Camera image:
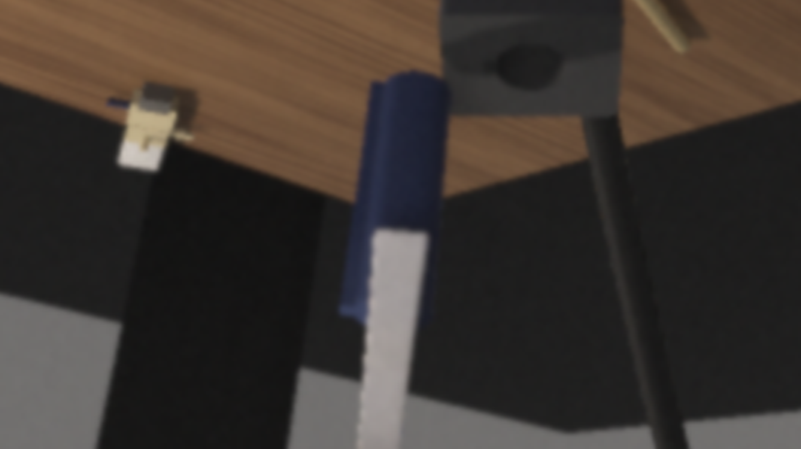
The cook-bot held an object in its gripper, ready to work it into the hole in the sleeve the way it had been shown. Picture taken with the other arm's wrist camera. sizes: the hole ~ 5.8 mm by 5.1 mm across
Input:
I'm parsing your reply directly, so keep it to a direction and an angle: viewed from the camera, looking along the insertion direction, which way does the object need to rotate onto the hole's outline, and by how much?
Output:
counterclockwise 7°
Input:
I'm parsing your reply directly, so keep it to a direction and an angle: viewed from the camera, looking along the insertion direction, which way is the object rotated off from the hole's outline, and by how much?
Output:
clockwise 7°
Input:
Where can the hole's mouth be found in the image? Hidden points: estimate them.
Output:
(531, 67)
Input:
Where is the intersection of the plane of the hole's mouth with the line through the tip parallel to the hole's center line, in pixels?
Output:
(418, 67)
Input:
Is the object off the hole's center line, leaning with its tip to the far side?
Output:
No
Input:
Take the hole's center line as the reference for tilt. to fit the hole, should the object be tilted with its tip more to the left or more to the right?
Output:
left
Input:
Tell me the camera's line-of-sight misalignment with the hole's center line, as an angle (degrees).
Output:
50°
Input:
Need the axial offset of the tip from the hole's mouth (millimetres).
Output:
2 mm
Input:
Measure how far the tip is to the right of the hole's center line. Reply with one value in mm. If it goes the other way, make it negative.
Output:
-8
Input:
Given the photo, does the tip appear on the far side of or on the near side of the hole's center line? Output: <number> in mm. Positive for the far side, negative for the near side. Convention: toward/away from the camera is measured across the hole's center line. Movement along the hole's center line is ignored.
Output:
0
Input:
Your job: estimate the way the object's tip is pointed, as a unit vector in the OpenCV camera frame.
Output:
[0.03, -0.77, 0.64]
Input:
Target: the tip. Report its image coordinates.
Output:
(417, 89)
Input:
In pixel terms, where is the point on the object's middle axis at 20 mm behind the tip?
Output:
(386, 372)
